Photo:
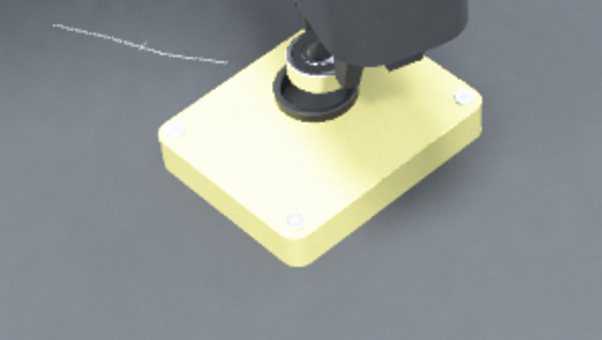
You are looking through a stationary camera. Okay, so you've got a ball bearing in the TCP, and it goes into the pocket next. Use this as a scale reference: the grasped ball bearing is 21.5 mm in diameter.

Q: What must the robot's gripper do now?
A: Shift the ball bearing 2.7 mm left. Then push it straight in.
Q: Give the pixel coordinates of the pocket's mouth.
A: [315, 83]
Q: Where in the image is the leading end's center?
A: [322, 67]
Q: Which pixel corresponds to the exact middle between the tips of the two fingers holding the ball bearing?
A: [329, 55]
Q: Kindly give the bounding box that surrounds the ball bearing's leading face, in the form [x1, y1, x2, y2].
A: [287, 43, 357, 92]
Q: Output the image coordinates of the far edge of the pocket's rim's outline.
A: [312, 59]
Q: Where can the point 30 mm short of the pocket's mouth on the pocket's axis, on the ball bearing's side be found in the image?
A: [307, 10]
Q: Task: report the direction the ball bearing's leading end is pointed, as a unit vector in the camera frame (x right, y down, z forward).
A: [0.05, 0.61, 0.79]
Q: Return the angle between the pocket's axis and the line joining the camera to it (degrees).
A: 45.9 deg
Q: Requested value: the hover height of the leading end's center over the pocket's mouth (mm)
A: 6.6 mm
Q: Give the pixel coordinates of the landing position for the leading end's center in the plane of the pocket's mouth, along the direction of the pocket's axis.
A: [323, 83]
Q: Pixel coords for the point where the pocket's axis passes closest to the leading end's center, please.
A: [313, 67]
